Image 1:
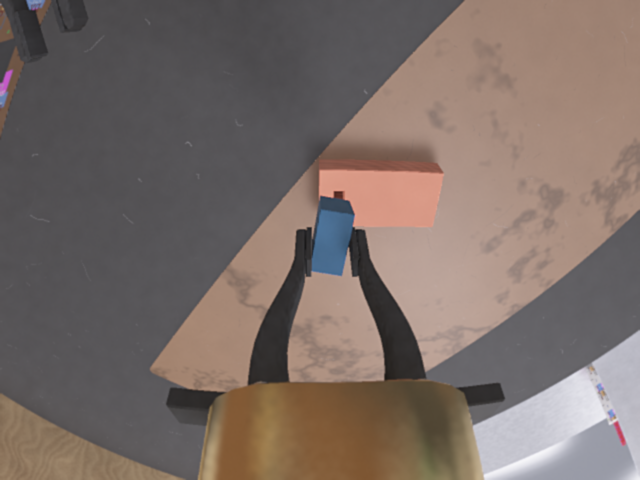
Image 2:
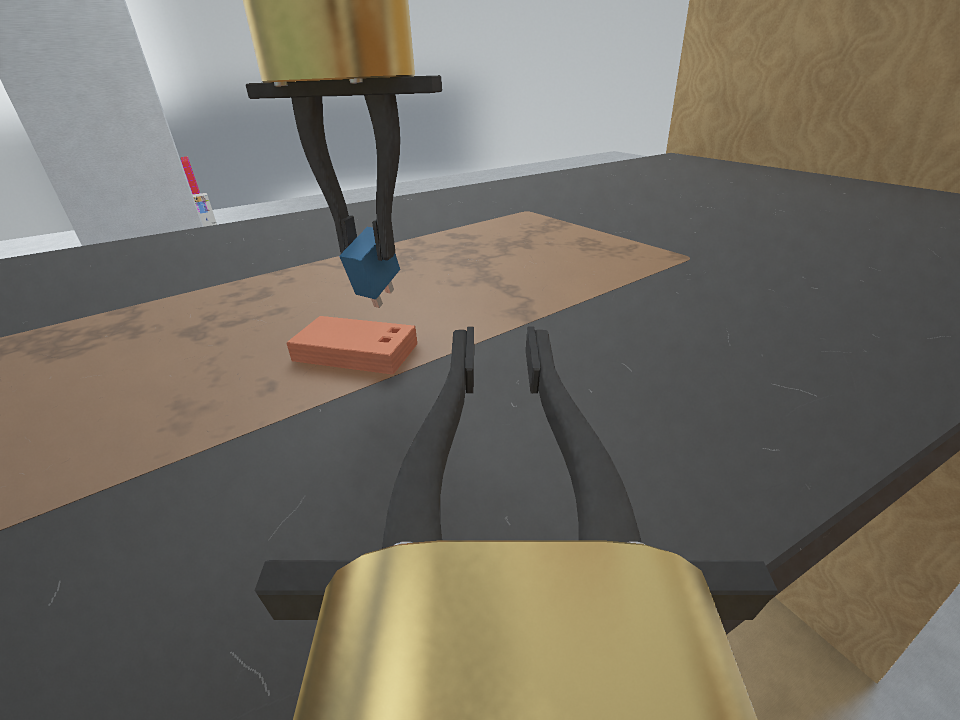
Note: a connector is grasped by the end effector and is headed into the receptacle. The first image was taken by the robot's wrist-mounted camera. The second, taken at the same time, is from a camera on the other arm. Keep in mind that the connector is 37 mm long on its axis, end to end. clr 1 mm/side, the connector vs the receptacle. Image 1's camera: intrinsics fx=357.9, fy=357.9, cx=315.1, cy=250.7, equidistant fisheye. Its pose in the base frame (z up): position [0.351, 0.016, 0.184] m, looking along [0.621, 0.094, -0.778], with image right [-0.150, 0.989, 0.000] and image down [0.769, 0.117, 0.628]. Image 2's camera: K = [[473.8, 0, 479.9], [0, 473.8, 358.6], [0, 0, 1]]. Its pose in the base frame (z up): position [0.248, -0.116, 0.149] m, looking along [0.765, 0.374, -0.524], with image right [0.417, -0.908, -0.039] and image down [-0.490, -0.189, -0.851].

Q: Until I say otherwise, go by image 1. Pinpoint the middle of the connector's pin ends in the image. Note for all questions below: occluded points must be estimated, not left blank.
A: (328, 218)

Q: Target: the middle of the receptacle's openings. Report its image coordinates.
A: (338, 205)

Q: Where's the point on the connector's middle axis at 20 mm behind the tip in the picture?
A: (330, 230)

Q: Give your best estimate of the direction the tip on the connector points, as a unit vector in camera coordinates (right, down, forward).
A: [0.01, -0.35, 0.94]

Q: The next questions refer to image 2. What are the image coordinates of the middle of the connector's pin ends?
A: (384, 298)

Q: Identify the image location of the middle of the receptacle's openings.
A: (389, 334)

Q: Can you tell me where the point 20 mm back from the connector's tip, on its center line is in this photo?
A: (373, 269)

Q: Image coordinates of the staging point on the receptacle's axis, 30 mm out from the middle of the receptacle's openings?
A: (382, 288)

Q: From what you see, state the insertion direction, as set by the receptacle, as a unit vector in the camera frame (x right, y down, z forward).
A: [0.04, 0.85, 0.52]

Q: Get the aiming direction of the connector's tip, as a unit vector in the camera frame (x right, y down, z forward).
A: [0.12, 0.64, 0.76]

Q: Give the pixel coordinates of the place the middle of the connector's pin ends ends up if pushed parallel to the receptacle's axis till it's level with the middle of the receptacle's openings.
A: (391, 344)

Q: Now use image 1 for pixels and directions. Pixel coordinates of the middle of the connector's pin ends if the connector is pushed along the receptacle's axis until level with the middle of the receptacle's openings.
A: (327, 188)

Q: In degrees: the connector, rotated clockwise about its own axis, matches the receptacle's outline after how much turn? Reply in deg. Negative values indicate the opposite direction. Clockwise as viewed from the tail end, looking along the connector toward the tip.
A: -10

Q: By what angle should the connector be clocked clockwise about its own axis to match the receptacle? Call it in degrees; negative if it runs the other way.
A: -10

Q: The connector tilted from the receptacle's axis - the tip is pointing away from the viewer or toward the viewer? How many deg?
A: 18 degrees away

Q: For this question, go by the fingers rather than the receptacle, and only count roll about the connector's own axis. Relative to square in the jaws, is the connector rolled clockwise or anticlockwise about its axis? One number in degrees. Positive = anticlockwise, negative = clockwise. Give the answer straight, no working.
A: -10

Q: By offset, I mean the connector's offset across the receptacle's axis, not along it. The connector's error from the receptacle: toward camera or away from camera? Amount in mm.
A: Toward camera, 11.3 mm.

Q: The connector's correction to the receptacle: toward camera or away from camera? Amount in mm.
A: Away from camera, 11.3 mm.
